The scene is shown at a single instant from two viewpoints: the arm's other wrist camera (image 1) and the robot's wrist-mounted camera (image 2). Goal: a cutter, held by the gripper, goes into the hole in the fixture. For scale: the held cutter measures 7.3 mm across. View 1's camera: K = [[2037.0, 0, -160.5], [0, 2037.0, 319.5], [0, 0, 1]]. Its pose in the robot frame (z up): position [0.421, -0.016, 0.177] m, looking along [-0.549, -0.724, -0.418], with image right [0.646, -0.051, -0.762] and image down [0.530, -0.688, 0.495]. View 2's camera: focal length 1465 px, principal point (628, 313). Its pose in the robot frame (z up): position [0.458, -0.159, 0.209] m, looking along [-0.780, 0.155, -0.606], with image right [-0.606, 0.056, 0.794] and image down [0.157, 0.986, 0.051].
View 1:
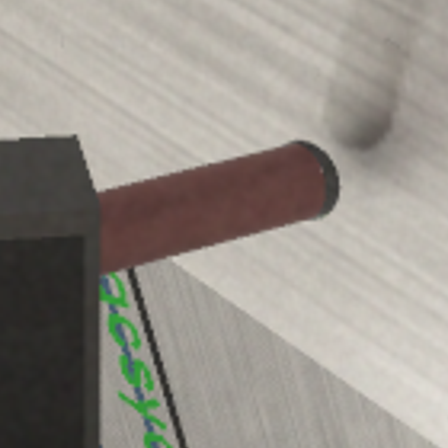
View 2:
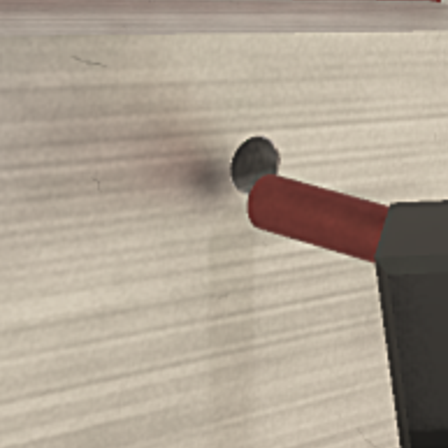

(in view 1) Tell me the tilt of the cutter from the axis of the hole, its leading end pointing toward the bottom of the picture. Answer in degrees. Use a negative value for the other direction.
7

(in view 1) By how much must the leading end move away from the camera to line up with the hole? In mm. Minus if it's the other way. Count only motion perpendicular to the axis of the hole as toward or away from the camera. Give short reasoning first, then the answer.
View 1: leading end at (303, 180), hole at (305, 180)
View 2: leading end at (262, 200), hole at (255, 166)
Let g be the gap along the axis, d the offset away from view 1's camera, and s the offset downward in view 1
s ≈ 0.0 mm
In view 1 it looks 0.2 mm out along the axis: 0.66 g + 0.75 d = 0.2
In view 2 it looks 3.8 mm across the axis (down is positive): -0.94 d - 0.34 s = 3.8
Solving: g = 4.9 mm, d = -4.0 mm
Answer: 4.0

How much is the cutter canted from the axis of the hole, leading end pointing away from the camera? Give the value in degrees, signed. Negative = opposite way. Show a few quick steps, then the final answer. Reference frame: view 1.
If it were straight, the cutter would be seen about 41° from end-on
It's seen about 48° from end-on
Its tail end leans 48 - 41 = 7° further from the camera, so its leading end points nearer to the camera
Answer: -7
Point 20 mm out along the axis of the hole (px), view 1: (168, 240)
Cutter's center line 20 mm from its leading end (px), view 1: (135, 224)
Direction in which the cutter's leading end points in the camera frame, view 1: [0.85, -0.22, 0.48]
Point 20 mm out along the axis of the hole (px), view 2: (360, 204)
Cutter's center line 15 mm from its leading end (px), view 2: (356, 227)
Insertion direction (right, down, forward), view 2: [-0.78, -0.29, 0.55]
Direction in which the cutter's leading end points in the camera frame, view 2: [-0.87, -0.25, 0.41]
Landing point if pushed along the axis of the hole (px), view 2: (237, 191)
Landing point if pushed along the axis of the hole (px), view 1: (335, 166)

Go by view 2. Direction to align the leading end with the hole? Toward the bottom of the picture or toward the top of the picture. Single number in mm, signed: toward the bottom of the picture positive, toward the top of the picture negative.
-3.8

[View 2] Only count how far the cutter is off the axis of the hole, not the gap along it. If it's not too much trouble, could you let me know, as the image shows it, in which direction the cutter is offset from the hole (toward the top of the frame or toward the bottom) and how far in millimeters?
Toward the bottom of the frame, 3.8 mm

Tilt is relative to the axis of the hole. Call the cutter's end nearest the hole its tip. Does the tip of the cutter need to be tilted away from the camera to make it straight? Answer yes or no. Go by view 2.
yes
